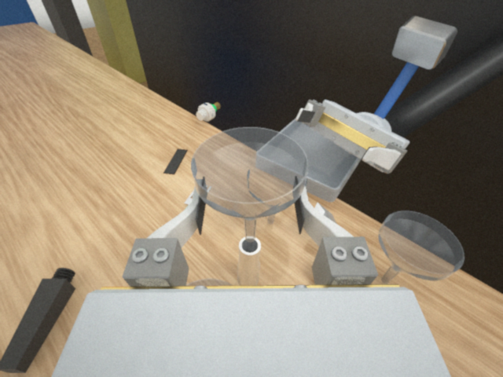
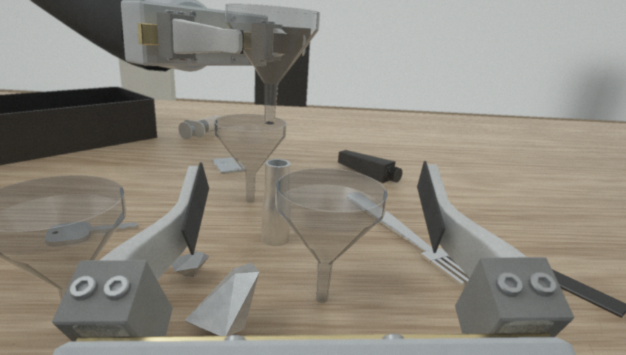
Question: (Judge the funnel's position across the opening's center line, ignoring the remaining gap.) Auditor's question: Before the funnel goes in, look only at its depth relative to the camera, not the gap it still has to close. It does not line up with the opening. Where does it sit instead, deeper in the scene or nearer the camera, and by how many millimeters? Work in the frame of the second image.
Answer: Deeper in the scene, 7.7 mm

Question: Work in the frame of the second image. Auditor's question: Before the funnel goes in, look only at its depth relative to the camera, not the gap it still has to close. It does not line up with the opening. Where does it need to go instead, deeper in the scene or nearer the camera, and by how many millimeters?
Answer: Nearer the camera, 7.7 mm

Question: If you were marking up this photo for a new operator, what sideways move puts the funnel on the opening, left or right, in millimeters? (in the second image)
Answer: Right, 6.3 mm

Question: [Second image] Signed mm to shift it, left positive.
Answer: -6.3 mm

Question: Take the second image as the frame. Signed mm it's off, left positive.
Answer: 6.3 mm

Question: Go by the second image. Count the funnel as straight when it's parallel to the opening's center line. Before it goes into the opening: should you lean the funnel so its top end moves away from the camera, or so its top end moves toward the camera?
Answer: toward

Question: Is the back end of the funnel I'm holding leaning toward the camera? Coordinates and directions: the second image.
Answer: No.
